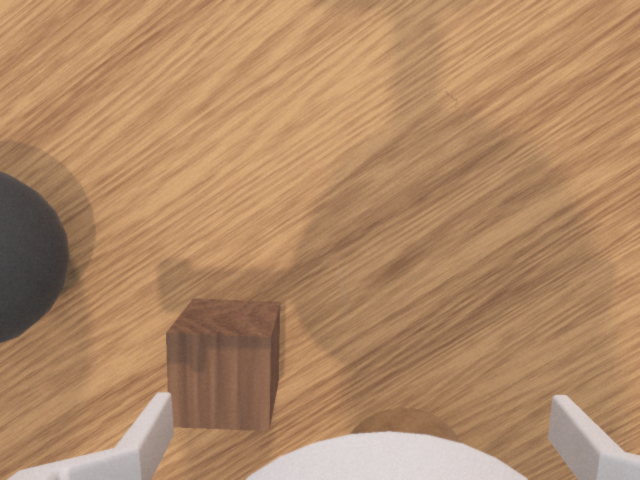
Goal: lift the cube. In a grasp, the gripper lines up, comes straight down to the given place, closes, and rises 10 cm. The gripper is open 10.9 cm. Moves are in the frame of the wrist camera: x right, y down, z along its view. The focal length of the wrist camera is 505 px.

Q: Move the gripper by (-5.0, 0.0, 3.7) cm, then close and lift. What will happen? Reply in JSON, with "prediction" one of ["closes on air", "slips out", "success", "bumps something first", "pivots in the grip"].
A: {"prediction": "success"}
